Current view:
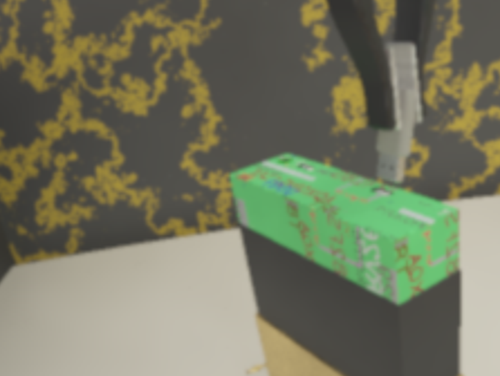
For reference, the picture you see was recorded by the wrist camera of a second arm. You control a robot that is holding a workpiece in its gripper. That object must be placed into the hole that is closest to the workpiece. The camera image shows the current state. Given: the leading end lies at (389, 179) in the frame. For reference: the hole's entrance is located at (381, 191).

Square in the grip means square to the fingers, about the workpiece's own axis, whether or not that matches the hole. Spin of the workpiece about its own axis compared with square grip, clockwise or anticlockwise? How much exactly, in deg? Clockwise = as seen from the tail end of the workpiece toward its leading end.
Hard to tell from this view: somewhere between 27° clockwise and 13° anticlockwise. A closer look or another angle would help.
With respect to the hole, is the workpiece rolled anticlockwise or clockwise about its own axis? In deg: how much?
Unclear from this view: somewhere between 1° clockwise and 39° anticlockwise. I'd look again from closer, or from another side.
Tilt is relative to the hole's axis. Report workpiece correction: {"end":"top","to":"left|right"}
{"end":"top","to":"left"}
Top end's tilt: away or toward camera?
away
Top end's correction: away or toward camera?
toward
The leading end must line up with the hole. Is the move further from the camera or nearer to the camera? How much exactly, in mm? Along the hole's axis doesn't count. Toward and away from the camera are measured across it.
Hard to tell from this view: somewhere between 3.0 mm nearer and 9.0 mm further. I'd look again from closer, or from another side.
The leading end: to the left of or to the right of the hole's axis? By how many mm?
4.1 mm right
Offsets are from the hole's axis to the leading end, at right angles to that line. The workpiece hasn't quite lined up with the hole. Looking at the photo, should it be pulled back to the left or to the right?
It should be pulled back to the left.
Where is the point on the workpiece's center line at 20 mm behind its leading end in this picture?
(394, 136)
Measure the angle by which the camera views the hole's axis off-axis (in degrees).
68
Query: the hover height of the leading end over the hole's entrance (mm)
7.6
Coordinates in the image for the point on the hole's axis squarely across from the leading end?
(380, 176)
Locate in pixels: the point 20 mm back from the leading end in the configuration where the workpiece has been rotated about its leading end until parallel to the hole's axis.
(386, 137)
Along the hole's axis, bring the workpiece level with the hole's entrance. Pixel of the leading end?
(390, 194)
